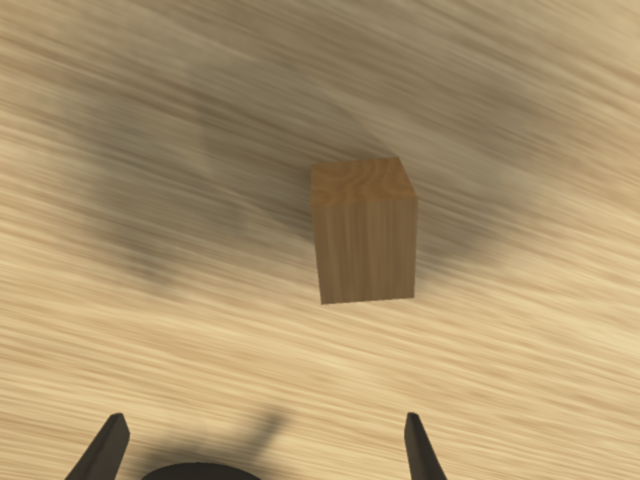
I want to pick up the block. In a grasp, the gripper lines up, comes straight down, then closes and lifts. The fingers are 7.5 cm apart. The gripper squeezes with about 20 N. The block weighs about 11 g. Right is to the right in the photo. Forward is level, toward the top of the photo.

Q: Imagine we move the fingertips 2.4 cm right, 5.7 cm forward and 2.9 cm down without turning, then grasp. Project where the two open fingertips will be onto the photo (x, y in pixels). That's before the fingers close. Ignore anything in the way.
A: [211, 183] and [503, 184]

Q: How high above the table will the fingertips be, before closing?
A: 1.3 cm

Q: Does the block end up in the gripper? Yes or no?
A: Yes
